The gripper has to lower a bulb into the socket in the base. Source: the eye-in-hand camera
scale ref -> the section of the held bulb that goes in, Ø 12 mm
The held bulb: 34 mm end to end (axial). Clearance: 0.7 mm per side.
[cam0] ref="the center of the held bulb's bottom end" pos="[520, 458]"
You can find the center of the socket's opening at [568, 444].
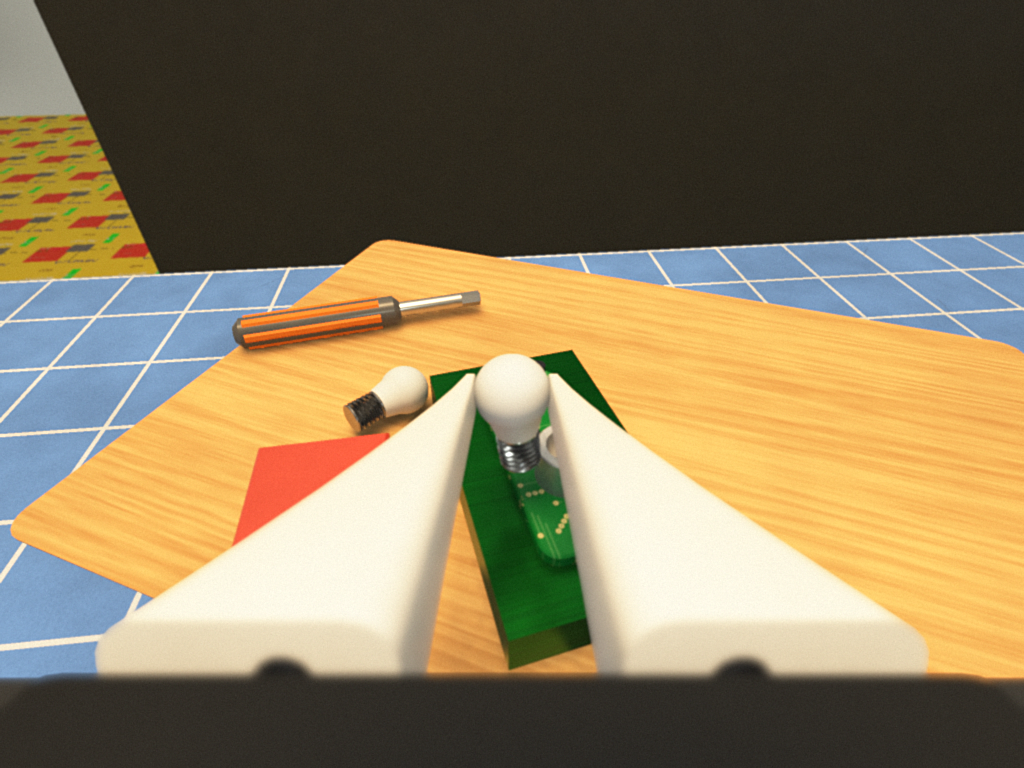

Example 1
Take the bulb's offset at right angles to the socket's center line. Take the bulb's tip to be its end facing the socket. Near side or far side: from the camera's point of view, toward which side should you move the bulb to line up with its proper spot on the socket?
Far side
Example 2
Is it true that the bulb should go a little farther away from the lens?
Yes
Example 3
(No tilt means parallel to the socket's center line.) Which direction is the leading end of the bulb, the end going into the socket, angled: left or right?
right
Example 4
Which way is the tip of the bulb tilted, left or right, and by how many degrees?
Right, 6 degrees
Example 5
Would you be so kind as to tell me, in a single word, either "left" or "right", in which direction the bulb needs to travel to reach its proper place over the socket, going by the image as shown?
right
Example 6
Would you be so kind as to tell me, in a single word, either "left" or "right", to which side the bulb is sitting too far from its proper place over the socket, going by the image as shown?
left
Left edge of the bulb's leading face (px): [500, 458]
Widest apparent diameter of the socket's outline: 45 px
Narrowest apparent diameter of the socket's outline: 32 px
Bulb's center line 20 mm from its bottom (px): [513, 405]
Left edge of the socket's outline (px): [545, 443]
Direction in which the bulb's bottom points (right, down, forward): [0.10, 0.77, 0.63]
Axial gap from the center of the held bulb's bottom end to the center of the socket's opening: 2.4 mm
